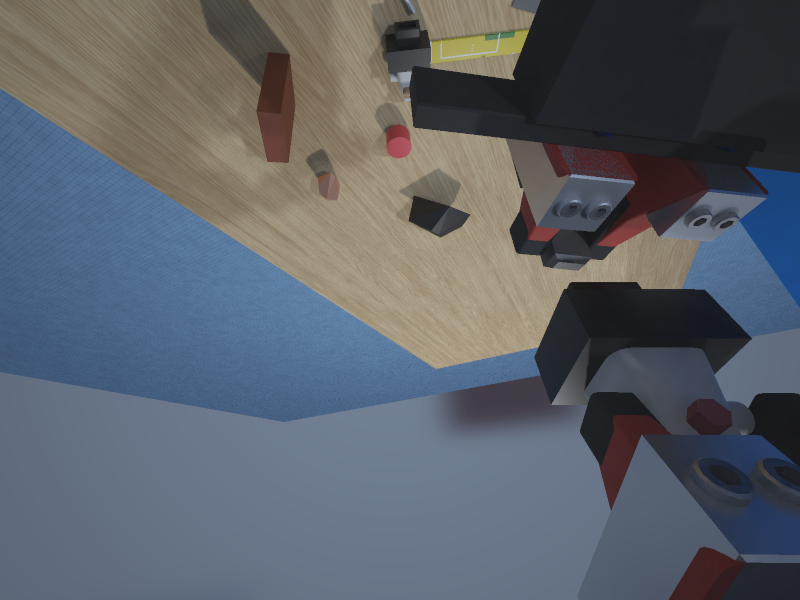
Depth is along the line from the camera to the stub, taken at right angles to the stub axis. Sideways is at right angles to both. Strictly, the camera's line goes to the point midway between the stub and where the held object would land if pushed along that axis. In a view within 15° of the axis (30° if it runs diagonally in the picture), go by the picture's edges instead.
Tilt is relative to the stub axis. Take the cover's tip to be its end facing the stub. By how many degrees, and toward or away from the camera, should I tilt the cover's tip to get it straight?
16 degrees, toward the camera.
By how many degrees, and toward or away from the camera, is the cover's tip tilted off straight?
16 degrees, away from the camera.
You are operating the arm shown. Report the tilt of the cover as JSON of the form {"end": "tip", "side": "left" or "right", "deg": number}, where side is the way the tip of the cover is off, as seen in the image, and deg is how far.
{"end": "tip", "side": "left", "deg": 8}
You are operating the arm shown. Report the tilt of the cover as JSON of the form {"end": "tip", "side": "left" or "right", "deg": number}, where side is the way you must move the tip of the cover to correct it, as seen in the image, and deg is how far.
{"end": "tip", "side": "right", "deg": 8}
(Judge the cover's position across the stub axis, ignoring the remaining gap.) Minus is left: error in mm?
4.3 mm
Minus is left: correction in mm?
-4.3 mm
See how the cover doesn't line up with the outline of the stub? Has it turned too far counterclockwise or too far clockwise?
counterclockwise
